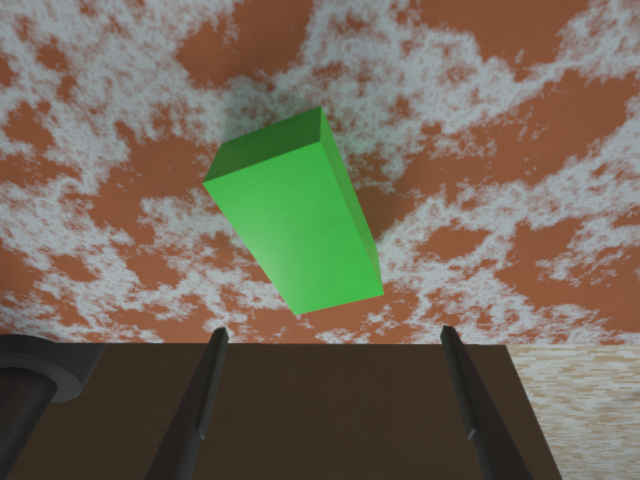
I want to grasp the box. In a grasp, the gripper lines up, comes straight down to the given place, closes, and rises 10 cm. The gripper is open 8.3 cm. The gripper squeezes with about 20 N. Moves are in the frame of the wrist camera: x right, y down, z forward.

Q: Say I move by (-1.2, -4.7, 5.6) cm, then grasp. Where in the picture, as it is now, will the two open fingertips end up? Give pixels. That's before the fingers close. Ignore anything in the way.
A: (231, 219) and (383, 217)

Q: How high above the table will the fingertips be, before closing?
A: 2.3 cm

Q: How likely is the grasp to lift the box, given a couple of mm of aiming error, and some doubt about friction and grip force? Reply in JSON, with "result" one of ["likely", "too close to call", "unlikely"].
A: {"result": "likely"}

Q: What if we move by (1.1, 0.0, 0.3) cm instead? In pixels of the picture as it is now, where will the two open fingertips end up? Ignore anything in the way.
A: (256, 330) and (466, 328)

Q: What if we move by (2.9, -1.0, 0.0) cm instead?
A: (300, 305) and (515, 303)

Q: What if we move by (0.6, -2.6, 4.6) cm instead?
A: (261, 259) and (422, 257)

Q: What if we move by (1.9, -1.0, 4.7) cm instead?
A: (287, 290) and (448, 288)
